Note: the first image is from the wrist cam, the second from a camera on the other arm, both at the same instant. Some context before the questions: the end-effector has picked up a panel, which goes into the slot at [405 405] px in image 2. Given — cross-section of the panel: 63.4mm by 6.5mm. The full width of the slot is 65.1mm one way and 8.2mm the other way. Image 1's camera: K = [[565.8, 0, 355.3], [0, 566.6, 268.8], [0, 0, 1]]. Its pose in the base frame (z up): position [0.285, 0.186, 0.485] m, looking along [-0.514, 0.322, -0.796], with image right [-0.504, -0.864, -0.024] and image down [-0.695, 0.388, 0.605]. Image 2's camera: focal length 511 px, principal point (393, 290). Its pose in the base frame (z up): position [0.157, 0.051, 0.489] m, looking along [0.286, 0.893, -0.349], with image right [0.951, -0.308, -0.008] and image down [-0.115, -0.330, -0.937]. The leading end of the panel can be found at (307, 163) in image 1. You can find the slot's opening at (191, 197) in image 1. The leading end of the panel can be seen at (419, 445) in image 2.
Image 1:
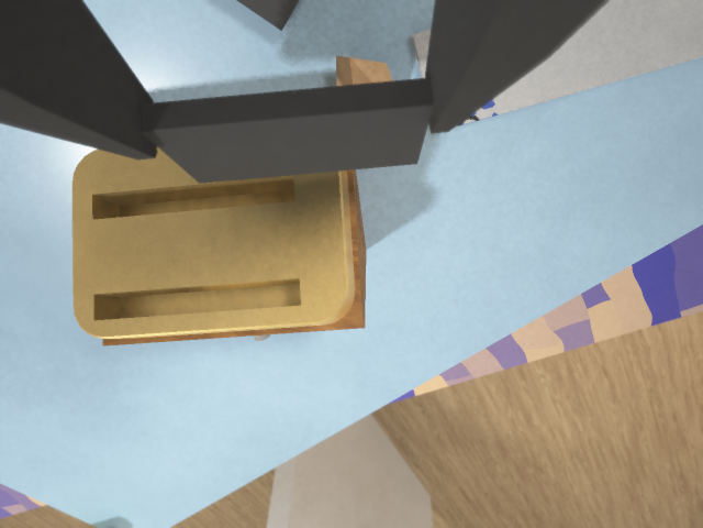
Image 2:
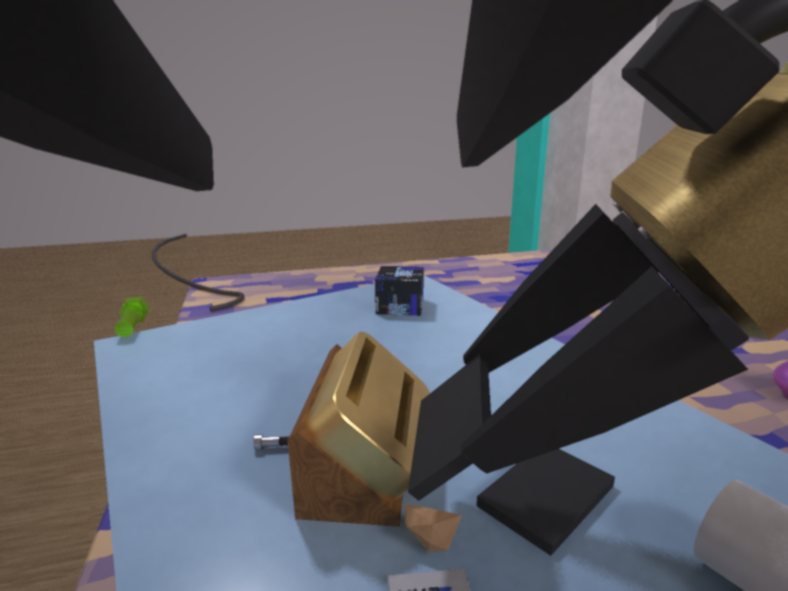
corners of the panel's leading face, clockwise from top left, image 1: (198, 162), (415, 142), (417, 164), (199, 183)
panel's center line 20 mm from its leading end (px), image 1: (298, 139)
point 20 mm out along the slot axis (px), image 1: (164, 181)
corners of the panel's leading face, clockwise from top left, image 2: (420, 400), (429, 408), (418, 501), (407, 492)
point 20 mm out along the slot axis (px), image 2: (431, 383)
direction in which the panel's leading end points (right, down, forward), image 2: [-0.67, 0.63, 0.38]
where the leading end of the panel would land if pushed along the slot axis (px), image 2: (405, 456)
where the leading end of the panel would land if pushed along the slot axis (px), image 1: (312, 172)
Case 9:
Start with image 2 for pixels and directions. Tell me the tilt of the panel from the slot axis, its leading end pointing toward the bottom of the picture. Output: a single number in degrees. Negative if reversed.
-1.6
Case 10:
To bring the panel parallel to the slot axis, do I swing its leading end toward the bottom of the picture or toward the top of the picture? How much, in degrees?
1.6° down
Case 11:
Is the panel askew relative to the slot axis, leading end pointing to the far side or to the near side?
far side
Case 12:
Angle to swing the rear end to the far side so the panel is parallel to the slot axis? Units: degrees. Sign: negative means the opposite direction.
3.7
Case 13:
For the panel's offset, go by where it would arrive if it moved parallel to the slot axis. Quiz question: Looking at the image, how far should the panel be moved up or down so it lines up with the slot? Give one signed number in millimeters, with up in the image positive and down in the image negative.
+19.7 mm
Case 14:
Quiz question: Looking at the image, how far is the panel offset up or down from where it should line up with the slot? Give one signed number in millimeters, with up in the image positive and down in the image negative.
-19.7 mm
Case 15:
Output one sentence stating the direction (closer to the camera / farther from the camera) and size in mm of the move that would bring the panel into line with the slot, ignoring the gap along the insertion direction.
Move it 33.5 mm farther from the camera.
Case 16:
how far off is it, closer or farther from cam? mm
closer, 33.5 mm
